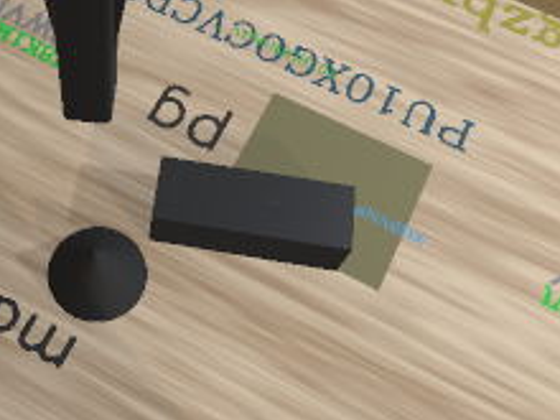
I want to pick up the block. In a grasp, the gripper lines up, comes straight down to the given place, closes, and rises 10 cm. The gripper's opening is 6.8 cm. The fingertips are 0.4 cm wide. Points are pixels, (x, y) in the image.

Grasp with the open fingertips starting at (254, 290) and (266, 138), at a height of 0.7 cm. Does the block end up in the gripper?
Yes
